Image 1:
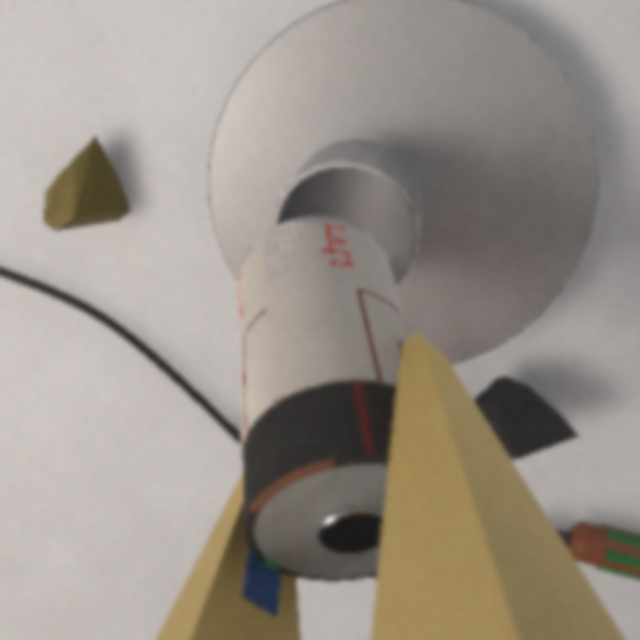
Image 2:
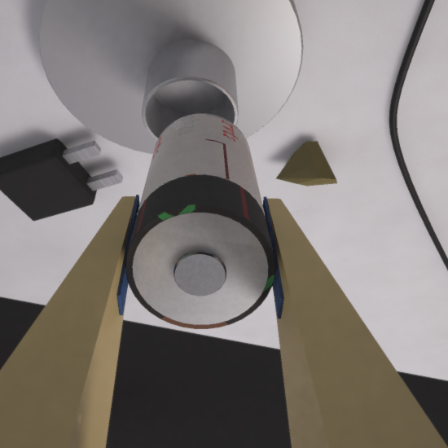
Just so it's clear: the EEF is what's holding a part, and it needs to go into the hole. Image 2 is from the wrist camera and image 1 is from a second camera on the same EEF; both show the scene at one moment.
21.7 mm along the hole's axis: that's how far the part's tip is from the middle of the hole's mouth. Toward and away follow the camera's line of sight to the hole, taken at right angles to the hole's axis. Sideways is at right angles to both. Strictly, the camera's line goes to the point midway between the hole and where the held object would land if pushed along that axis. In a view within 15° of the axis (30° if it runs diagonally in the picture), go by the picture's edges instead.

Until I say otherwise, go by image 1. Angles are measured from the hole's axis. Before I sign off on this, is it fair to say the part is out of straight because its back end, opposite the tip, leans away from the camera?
Yes
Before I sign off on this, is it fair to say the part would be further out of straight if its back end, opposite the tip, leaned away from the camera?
Yes
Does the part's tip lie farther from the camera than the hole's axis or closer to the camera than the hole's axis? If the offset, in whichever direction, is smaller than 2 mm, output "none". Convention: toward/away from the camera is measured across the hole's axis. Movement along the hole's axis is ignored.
Farther
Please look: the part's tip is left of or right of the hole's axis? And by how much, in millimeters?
2.3 mm left
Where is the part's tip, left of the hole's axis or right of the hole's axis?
Left
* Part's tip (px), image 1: (314, 279)
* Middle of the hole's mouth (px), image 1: (344, 235)
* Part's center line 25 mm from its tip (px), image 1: (327, 359)
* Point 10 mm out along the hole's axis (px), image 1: (338, 249)
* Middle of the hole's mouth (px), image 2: (189, 116)
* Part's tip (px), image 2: (202, 159)
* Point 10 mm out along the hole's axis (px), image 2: (189, 135)
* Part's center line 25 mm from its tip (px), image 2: (201, 194)
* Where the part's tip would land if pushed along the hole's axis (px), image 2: (202, 117)
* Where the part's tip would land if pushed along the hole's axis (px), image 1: (329, 246)
